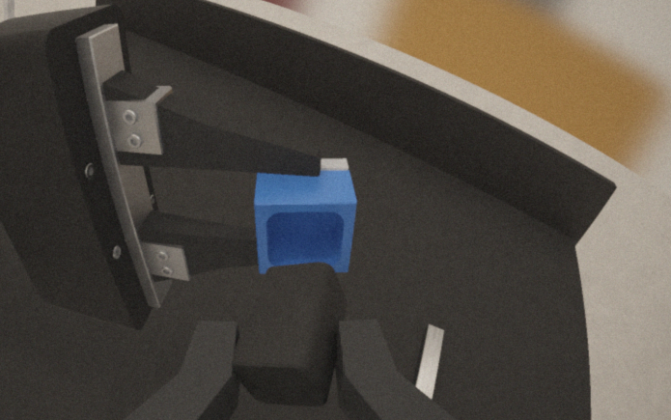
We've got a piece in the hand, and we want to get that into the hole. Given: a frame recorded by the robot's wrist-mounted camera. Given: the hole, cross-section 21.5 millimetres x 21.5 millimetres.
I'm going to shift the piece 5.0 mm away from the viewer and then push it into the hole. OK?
No. That move goes the wrong way. Swing the piece's rear end 14° to the right, pivoting on its leading end. Roll it 21° clockwise, as seen from its rear end. Move the piece 5.0 mm toward the viewer. Then push it straight in.
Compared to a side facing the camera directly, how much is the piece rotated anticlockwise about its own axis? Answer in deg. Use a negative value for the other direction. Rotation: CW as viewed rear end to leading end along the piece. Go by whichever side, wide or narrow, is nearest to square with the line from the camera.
29
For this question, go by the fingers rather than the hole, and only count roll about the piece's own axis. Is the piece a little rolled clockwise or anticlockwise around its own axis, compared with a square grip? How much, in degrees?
21° anticlockwise
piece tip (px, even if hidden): (307, 287)
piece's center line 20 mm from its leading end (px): (289, 348)
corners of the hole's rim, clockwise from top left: (265, 212), (345, 211), (339, 266), (268, 267)
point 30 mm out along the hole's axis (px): (309, 328)
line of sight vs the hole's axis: 43°
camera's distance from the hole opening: 11.6 cm
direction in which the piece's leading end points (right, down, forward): [0.25, -0.51, 0.82]
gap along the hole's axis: 12.9 mm
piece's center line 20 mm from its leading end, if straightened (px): (311, 350)
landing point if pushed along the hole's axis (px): (305, 253)
